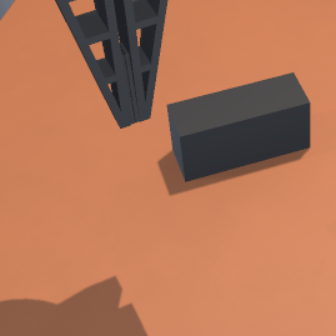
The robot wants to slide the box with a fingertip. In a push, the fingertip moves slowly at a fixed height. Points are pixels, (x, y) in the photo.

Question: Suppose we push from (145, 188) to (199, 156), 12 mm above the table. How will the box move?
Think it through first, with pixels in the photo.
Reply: In the photo, it goes mostly right.
The center of mass is at (240, 126). Projected to the push's height, it's at (240, 131).
The push's line passes through the center of mass.
Pushing right, through the center of mass, slides it with almost no turn.
Answer: It slides along with almost no turn.
